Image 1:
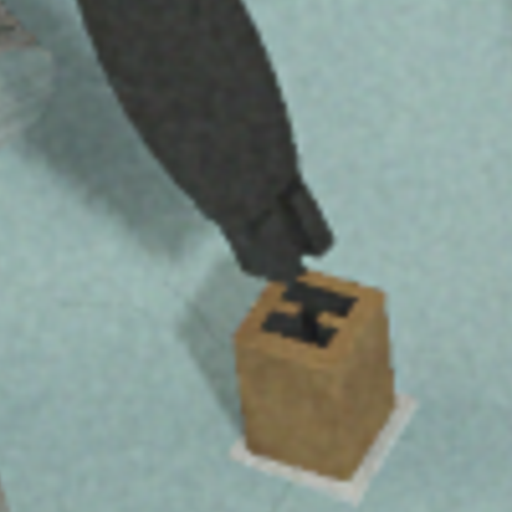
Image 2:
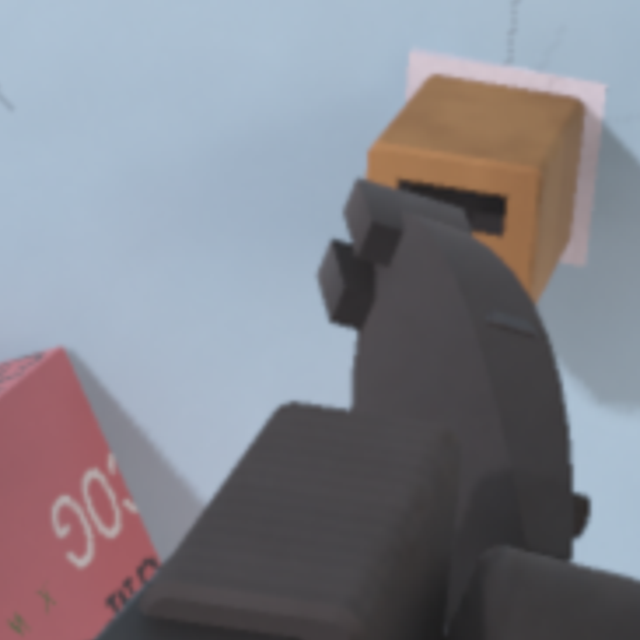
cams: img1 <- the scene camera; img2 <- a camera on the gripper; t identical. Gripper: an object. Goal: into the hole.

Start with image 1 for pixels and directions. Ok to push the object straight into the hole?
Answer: Not yet. Tilt the object's rear end 18 degrees right and 12 degrees towards the camera, pivoting on its tip. Twist it 17 degrees counterclockwise, as seen from its rear end. Shift the object 0.1 cm right and 0.5 cm away from the camera. Then slide it straight in.
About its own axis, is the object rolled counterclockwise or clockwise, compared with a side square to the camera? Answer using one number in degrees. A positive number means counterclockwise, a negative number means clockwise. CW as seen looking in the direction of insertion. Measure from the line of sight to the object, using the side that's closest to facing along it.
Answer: 29
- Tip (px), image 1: (291, 259)
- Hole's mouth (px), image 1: (308, 313)
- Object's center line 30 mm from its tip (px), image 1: (174, 39)
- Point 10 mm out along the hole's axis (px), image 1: (301, 249)
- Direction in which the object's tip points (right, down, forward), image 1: [0.36, 0.81, 0.46]
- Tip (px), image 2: (388, 239)
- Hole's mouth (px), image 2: (448, 238)
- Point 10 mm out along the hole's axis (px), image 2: (415, 287)
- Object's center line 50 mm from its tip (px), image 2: (518, 613)
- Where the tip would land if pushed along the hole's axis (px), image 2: (434, 176)
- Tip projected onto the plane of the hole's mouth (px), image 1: (301, 346)
